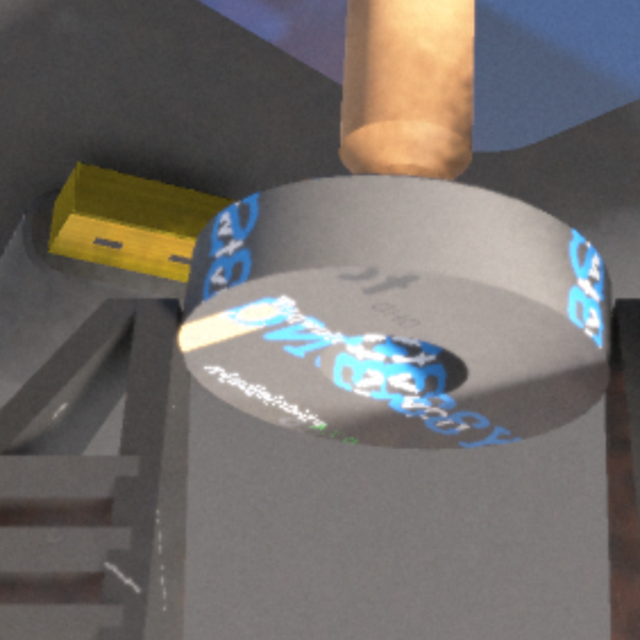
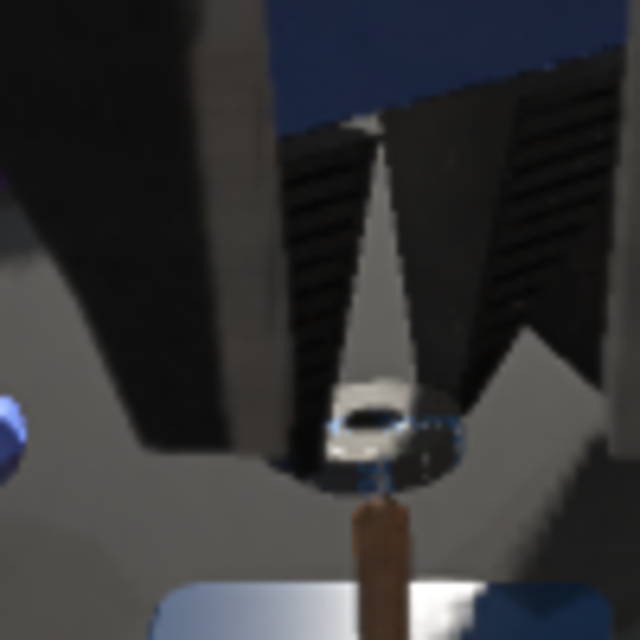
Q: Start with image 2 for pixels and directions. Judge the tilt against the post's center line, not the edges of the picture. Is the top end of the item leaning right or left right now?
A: Left
